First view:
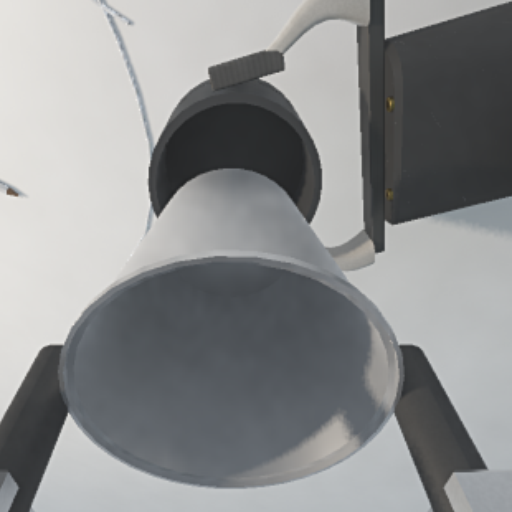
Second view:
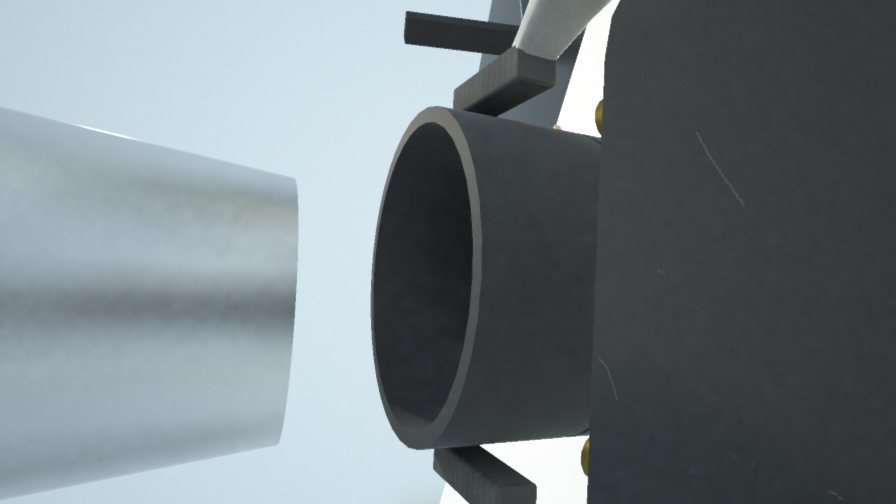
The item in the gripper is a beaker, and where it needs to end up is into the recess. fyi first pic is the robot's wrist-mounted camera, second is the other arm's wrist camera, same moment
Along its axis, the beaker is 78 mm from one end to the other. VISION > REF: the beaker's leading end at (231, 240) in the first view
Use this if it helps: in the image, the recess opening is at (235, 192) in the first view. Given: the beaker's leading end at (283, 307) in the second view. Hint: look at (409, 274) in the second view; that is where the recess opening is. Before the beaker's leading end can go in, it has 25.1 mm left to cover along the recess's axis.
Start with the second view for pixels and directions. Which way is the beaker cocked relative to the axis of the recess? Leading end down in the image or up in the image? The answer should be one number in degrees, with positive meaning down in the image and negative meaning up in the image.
0
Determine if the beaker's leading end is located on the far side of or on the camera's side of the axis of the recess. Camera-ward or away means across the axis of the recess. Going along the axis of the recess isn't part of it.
Far side
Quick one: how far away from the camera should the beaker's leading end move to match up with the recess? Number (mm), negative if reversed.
-4.0
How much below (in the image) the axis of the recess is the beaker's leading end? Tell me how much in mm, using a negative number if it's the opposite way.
7.9
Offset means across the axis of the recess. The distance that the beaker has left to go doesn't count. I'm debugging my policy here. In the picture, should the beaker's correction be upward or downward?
Upward
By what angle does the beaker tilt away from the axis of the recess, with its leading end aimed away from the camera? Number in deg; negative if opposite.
0
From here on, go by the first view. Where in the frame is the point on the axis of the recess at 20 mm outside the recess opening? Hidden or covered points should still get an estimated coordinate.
(235, 212)
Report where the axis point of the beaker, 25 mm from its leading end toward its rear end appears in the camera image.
(231, 276)
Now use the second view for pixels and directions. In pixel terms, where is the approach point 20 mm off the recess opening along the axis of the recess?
(314, 268)
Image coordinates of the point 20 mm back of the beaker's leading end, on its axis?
(171, 304)
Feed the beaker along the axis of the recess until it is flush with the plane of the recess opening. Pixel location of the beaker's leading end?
(402, 310)
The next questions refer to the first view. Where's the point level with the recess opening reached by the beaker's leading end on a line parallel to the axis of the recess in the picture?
(231, 212)
